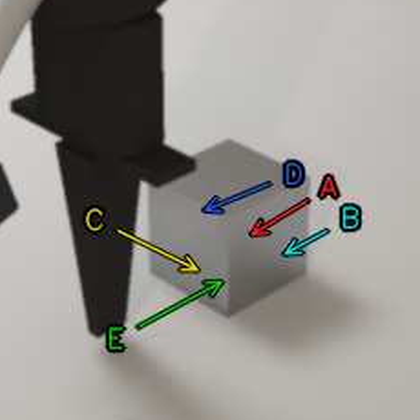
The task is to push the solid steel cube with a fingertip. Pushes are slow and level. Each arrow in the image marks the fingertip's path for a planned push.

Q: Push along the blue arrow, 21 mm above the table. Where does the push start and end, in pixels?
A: From (269, 183) to (205, 210)

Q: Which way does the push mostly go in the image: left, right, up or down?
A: left

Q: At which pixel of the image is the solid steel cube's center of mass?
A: (228, 225)

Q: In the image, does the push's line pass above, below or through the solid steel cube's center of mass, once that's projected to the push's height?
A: Above it

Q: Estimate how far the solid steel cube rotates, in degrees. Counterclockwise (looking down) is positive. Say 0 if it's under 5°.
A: 30
